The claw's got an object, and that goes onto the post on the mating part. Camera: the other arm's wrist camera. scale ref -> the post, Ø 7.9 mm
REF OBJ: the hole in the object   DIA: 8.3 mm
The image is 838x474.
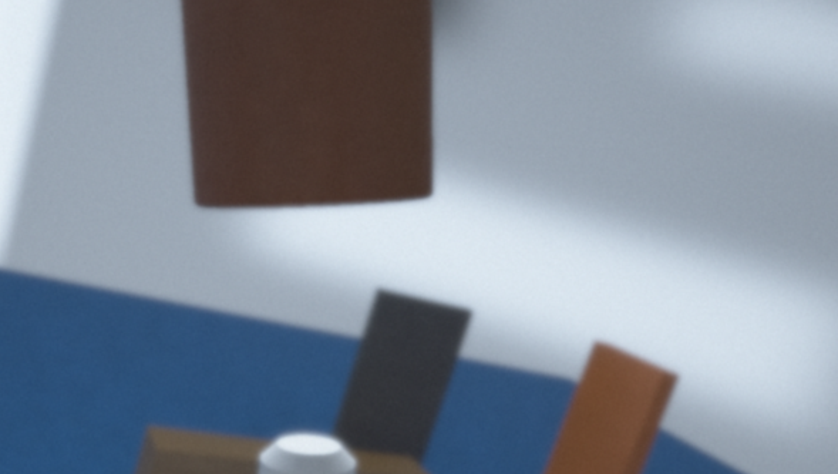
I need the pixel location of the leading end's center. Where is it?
(313, 201)

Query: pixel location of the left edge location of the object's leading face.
(195, 205)

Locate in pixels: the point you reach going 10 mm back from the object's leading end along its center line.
(309, 76)

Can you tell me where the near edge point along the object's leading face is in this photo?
(313, 208)

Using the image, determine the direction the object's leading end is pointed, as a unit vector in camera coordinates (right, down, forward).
[0.04, 0.98, 0.19]

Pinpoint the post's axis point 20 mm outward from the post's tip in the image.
(324, 198)

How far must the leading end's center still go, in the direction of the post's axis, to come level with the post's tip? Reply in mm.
19.8 mm

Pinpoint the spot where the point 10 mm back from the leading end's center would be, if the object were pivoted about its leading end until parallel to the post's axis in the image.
(321, 78)

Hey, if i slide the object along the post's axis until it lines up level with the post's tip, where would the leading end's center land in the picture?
(299, 431)

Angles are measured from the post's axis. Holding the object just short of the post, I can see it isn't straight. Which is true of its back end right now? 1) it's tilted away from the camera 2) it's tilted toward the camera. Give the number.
2

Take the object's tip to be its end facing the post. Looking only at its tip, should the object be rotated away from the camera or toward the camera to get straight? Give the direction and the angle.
Toward the camera, 4°

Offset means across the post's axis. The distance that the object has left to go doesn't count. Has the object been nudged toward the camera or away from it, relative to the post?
Away from it

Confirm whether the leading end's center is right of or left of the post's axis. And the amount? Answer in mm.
left, 0.9 mm

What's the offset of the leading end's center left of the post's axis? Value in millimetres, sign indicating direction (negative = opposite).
+0.9
